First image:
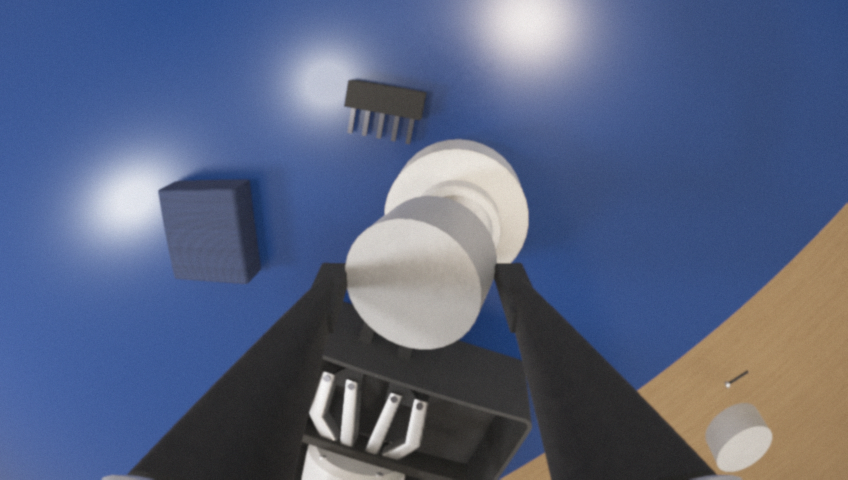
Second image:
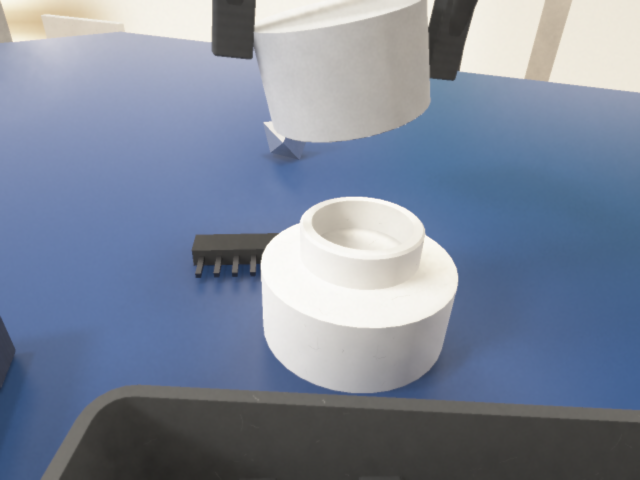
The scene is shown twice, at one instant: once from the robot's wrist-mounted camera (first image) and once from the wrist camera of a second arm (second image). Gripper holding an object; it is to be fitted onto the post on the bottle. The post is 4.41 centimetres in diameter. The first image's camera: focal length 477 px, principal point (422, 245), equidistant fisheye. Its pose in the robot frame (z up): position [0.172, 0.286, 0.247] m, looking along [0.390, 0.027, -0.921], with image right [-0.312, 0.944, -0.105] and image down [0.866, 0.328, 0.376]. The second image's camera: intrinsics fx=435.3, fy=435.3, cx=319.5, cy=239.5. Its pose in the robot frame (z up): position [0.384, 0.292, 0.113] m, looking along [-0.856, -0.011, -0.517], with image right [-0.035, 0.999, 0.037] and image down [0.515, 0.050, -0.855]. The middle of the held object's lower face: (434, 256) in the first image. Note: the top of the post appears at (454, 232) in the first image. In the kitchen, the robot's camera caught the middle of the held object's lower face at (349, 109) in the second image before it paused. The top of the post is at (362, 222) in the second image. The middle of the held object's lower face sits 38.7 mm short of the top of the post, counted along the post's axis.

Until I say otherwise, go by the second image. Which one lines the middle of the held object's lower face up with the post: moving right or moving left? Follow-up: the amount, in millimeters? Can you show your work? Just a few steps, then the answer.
Leading end at (349, 109), post at (362, 222)
Gap along the axis ≈ 38.7 mm
Pushed straight on, it lands at (341, 218)
Its miss has a component of 20.8 px left
Scale that way ≈ 2.81 px/mm
Offset = 20.8 / 2.81 = 7.4 mm
Answer: right, 7.4 mm
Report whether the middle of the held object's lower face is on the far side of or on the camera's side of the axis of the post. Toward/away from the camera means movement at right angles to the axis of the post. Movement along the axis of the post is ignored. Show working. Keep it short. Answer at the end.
The second image: leading end at (349, 109), post at (362, 222)
The first image: leading end at (434, 256), post at (454, 232)
Let g be the gap along the axis, d the offset away from the second image's camera, and s the offset to the right in the second image
s ≈ -7.4 mm
In the second image it looks 34.7 mm out along the axis: 0.88 g + 0.48 d + 0.01 s = 34.7
In the first image it looks 10.1 mm out along the axis: 0.35 g - 0.89 d + 0.28 s = 10.1
Solving: g = 38.7 mm, d = 1.5 mm
Answer: far side
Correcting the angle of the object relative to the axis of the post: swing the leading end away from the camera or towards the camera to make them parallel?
towards
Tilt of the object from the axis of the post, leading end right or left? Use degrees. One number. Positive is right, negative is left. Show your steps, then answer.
Leading end at (349, 109)
20 mm back along its center line: (340, 41)
If it were straight, that would be at (354, 39)
The difference has a component of 14.0 px left
At about 3.47 px/mm, that's 14.0 / 3.47 = 4.0 mm
Its rear end leans asin(4.0 / 20) = 12° that way, so its leading end points right
Answer: 12
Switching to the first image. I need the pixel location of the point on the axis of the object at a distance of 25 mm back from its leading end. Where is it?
(413, 283)
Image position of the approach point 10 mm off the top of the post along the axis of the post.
(453, 240)
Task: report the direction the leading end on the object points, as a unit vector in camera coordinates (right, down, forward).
[0.32, -0.36, 0.88]
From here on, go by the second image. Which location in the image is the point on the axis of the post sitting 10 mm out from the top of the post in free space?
(364, 197)
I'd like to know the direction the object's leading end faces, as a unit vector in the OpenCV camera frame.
[0.17, 0.81, 0.56]
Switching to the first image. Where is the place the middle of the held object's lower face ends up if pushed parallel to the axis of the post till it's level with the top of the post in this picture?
(441, 223)
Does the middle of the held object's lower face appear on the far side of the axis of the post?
no
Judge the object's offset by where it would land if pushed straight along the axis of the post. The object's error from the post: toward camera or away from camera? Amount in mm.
Toward camera, 3.5 mm.
